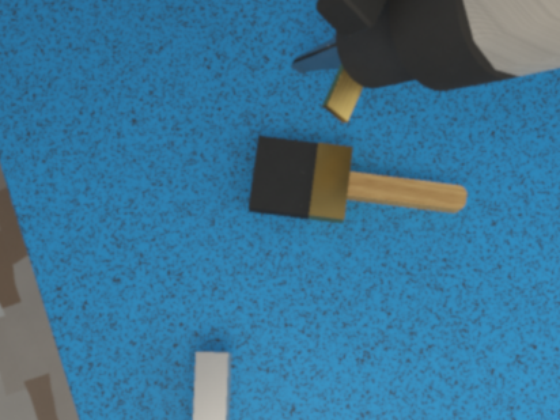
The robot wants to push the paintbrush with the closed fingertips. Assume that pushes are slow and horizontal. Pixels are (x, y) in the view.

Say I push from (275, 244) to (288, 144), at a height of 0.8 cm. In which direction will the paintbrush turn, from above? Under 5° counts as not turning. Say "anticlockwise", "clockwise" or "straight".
clockwise

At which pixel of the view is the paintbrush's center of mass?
(336, 184)
